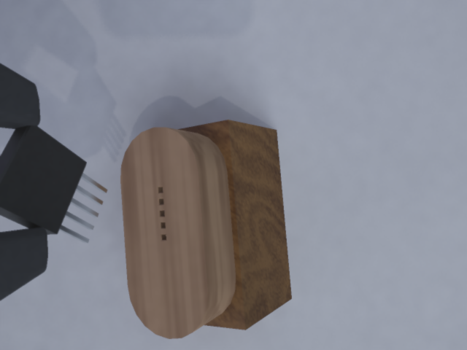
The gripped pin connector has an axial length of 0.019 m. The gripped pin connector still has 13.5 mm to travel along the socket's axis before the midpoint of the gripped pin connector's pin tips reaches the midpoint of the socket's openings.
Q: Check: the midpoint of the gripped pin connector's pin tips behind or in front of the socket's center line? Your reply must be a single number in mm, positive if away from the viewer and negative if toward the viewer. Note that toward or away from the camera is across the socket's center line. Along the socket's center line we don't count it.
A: +4.2
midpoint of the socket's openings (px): [161, 213]
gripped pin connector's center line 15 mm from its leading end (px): [29, 175]
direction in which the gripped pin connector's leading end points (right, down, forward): [0.42, 0.50, 0.76]
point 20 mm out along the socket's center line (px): [83, 224]
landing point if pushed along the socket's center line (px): [146, 209]
